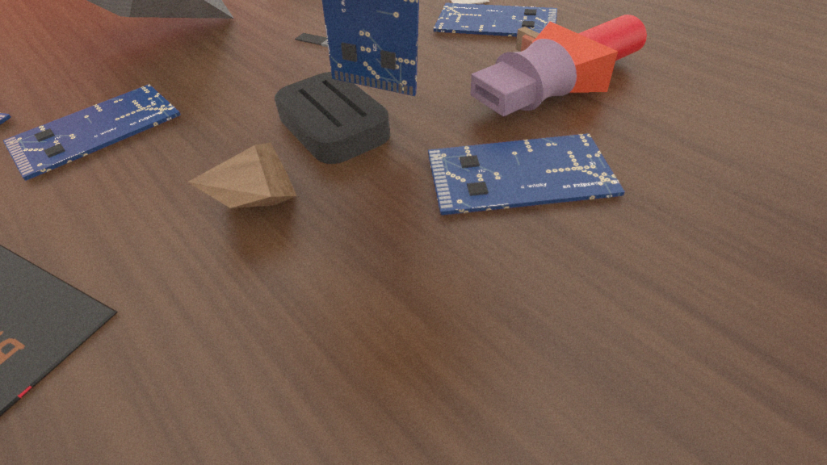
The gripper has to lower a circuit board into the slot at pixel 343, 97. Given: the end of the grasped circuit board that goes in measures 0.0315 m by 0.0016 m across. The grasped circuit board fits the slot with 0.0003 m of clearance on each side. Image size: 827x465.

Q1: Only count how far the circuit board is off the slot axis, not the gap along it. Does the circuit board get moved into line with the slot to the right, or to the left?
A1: left
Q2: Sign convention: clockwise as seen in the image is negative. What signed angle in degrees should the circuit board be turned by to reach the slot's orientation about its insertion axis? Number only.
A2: -38
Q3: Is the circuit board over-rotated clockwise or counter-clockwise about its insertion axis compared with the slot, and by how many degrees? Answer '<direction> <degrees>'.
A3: counter-clockwise 38
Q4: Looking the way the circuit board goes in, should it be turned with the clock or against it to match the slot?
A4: With it
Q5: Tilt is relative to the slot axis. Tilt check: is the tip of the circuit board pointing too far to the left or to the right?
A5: left
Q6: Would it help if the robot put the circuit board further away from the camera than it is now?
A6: Yes
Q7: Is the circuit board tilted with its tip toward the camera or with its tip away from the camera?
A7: It's tilted 7° with its tip away from the camera.
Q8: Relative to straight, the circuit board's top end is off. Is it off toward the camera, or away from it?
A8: toward
